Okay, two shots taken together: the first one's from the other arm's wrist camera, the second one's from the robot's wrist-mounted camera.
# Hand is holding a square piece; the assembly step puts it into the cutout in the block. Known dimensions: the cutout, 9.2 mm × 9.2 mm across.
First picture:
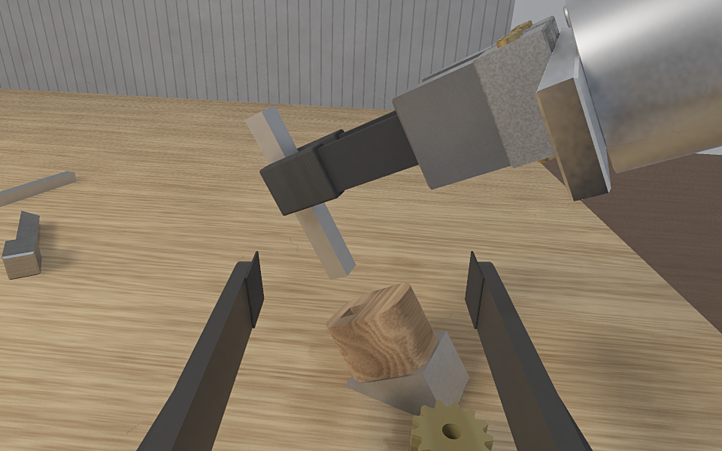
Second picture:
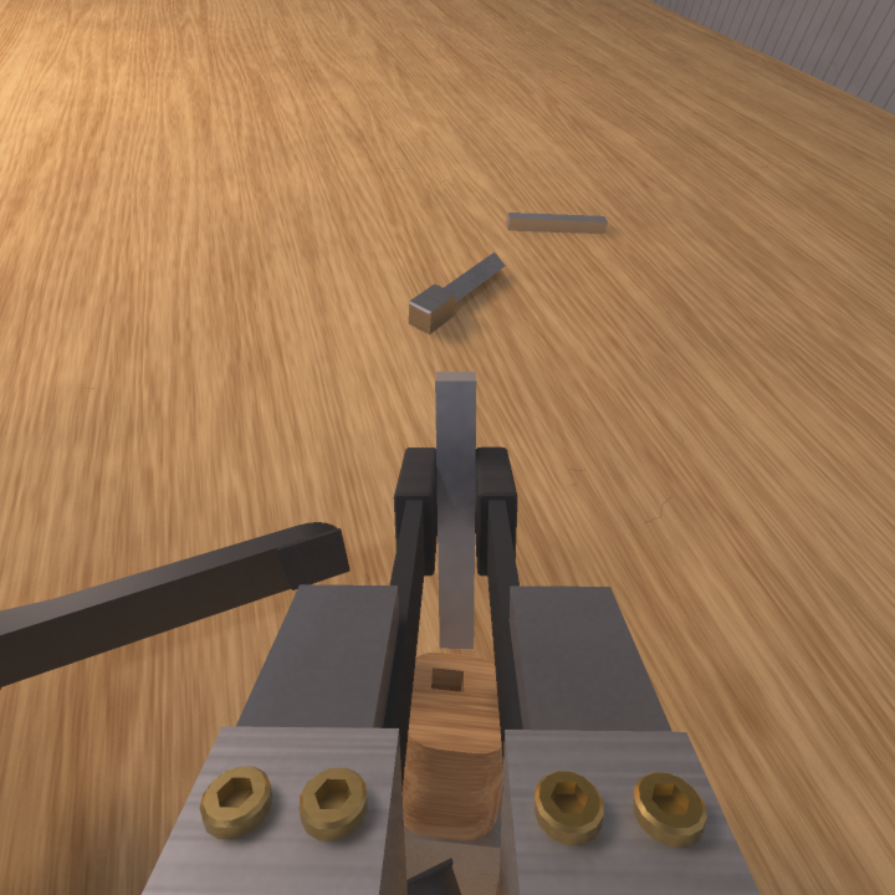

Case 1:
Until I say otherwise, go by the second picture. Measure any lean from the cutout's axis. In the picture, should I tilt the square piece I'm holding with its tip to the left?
Yes

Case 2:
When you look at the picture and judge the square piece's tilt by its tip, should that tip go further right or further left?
The tip should go further left.

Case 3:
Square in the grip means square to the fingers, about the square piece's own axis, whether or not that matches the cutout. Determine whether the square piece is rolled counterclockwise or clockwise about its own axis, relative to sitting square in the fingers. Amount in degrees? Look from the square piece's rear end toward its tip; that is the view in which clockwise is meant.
0 degrees

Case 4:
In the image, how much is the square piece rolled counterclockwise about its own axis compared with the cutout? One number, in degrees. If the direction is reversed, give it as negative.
0

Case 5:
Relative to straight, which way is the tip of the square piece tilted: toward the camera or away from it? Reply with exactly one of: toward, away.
away

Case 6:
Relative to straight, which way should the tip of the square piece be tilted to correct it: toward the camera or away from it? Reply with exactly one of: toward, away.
toward

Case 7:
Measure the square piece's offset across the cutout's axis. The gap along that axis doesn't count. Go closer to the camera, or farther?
Farther.
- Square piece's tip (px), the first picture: (343, 272)
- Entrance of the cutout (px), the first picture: (352, 310)
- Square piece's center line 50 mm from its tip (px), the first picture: (287, 166)
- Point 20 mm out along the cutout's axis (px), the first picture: (331, 270)
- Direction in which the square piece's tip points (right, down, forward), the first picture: [0.43, 0.86, 0.28]
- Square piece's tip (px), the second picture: (456, 637)
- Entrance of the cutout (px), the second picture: (447, 679)
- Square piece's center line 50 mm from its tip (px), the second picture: (456, 467)
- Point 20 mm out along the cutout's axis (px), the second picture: (456, 618)
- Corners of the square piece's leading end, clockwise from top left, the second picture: (440, 626), (473, 626), (473, 648), (439, 648)
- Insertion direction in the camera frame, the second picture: [-0.11, 0.96, 0.26]
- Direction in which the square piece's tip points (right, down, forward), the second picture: [0.01, 0.94, 0.35]
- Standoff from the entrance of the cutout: 17.4 mm
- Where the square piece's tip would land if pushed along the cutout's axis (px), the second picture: (449, 691)
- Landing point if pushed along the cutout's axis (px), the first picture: (361, 307)
